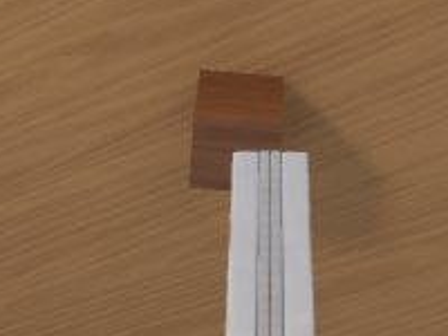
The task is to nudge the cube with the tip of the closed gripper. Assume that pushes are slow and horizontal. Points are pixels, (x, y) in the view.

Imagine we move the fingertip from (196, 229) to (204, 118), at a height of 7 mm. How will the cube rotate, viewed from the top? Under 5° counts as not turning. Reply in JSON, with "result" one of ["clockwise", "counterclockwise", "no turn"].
{"result": "clockwise"}
